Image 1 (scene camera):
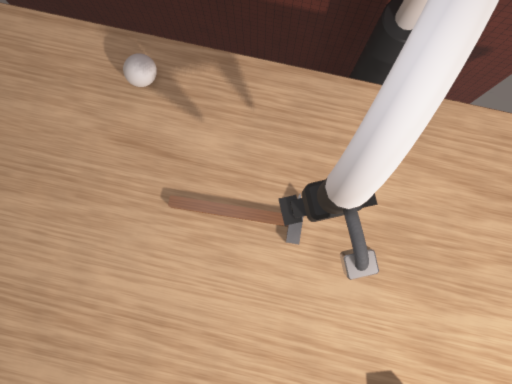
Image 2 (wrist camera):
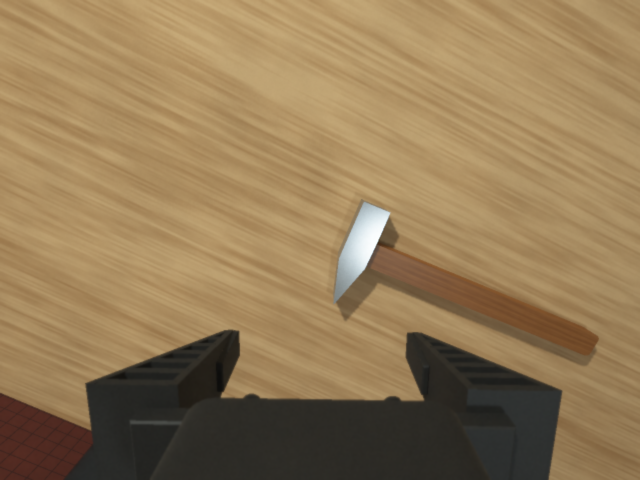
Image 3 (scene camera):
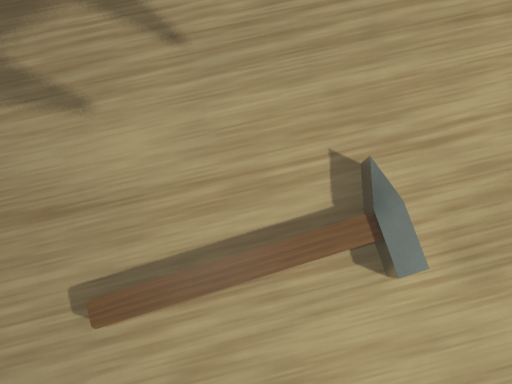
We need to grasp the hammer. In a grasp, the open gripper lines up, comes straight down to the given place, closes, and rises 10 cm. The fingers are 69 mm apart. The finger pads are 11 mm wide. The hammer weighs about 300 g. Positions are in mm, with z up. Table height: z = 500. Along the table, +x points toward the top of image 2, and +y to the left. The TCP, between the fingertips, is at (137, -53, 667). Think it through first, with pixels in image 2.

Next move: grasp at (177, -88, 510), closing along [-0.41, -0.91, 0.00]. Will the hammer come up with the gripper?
Open fingertips: (328, 188) and (406, 223)
Their height above the table: 10 mm
Way in: clear.
The fingers overlap it by 12 mm from their tips.
Width at the pads: 22 mm
Once gripped, the pads press on it head-on.
Weight: about 300 g
Center of mass: (375, 252), 36 mm horizontally from the middle of where it's gripped
The pads can hold that.
Answer: Yes.
